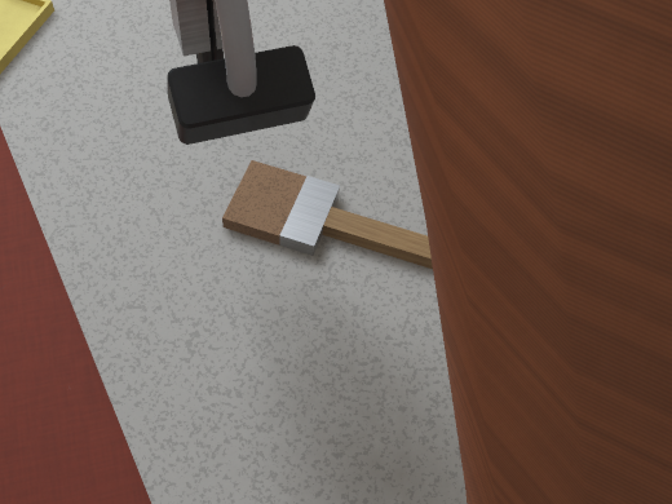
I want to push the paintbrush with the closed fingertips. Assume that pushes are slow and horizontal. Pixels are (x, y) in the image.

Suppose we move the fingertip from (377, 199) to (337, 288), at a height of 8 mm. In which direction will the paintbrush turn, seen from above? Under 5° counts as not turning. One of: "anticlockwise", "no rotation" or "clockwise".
clockwise

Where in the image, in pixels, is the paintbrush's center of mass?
(330, 221)
